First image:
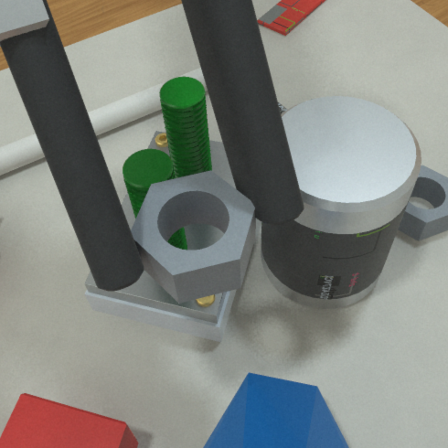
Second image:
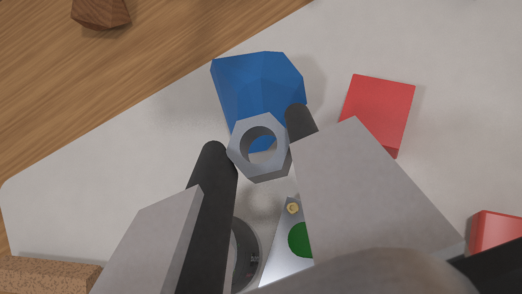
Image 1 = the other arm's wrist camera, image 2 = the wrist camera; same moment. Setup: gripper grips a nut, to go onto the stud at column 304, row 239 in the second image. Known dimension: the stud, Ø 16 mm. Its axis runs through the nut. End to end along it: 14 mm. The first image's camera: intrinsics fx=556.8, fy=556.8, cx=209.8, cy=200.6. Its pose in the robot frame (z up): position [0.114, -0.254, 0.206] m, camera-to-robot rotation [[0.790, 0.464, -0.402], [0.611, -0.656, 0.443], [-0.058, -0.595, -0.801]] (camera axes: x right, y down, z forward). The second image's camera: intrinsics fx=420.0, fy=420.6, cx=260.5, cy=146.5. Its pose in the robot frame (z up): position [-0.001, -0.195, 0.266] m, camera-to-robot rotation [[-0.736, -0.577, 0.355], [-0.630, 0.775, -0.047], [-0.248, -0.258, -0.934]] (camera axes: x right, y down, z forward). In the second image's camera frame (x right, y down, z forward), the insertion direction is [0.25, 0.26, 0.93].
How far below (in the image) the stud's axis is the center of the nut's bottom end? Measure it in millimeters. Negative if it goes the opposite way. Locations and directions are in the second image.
-38
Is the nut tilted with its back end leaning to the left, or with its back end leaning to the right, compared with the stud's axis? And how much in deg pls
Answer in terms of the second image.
0.0 deg
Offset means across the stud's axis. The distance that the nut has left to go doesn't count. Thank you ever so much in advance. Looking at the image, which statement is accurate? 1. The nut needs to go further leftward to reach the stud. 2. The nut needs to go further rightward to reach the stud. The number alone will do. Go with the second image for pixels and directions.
2
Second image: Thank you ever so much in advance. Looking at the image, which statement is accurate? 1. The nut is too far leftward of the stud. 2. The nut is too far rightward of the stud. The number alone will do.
1
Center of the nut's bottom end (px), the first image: [197, 250]
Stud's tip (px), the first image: [147, 166]
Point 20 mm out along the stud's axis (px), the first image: [136, 119]
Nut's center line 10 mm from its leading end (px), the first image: [194, 228]
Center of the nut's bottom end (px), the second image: [265, 152]
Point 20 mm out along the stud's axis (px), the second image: [296, 236]
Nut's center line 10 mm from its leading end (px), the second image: [260, 146]
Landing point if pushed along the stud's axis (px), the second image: [271, 158]
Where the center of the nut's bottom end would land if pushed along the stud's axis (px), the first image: [200, 272]
